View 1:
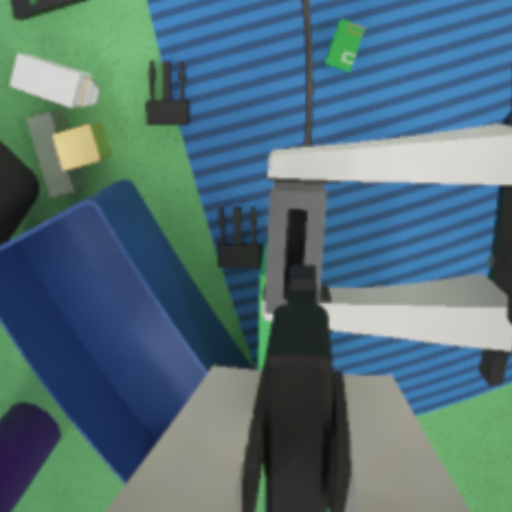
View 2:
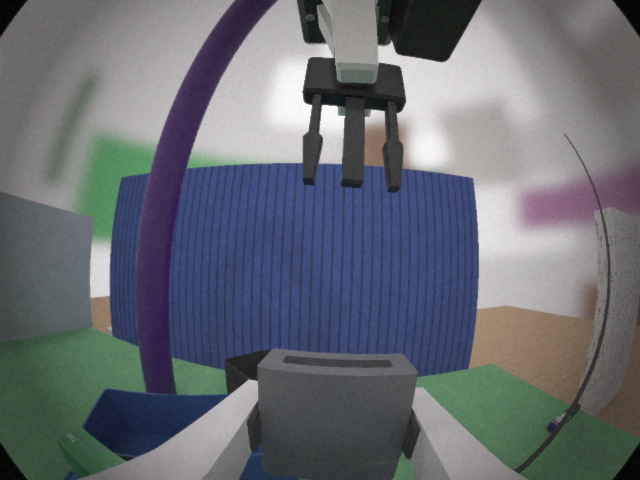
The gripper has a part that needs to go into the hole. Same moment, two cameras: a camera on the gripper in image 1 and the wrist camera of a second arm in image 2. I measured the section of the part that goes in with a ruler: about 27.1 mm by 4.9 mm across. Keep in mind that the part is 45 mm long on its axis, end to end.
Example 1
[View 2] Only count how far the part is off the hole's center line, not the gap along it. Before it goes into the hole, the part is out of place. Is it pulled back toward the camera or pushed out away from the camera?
Pulled back
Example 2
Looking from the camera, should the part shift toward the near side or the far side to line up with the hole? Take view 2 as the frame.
Far side
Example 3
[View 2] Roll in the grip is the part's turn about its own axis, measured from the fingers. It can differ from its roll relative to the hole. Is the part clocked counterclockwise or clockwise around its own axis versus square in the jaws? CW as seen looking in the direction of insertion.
Counterclockwise
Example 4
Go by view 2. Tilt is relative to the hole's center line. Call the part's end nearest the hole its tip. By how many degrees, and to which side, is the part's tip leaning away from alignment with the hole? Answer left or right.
2 degrees, left
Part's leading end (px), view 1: [303, 321]
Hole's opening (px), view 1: [294, 256]
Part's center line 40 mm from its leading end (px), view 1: [297, 440]
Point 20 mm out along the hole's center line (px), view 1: [292, 282]
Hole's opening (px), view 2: [338, 363]
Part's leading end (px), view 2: [351, 185]
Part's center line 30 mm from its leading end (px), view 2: [354, 96]
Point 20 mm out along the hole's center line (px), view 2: [342, 286]
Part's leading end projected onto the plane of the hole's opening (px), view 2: [344, 367]
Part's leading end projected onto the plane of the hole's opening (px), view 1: [306, 251]
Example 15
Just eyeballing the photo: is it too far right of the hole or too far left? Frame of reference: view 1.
It's too far right.
